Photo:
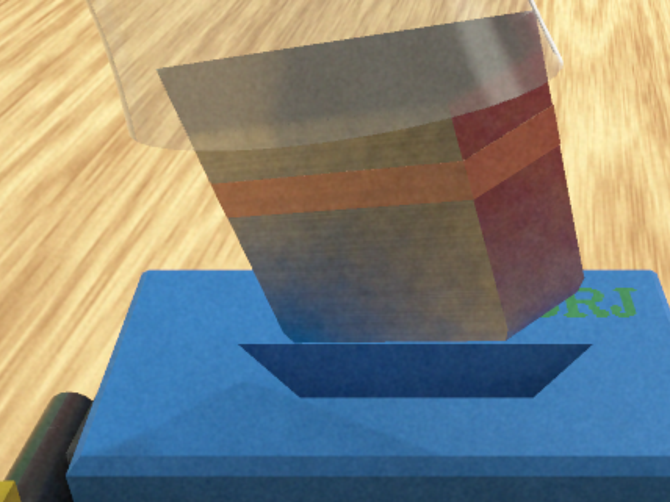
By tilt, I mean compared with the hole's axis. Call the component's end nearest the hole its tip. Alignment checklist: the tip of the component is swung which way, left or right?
right
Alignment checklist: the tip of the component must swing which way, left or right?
left
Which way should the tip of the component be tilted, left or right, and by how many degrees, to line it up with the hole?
Left, 16 degrees
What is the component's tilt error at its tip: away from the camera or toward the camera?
The tip is off by 4° away from the camera.
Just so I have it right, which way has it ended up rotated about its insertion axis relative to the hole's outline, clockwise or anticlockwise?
Clockwise
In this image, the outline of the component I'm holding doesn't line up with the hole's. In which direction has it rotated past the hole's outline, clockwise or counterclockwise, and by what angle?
Clockwise, 19°.
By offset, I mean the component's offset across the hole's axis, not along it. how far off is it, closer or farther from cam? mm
closer, 6.3 mm
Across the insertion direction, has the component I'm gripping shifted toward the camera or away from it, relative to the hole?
It has shifted toward the camera.
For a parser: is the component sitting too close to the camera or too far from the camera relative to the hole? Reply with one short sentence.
It is too close to the camera.
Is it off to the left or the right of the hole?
left
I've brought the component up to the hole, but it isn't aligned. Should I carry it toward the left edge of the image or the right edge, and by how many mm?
The right edge, 1.2 mm
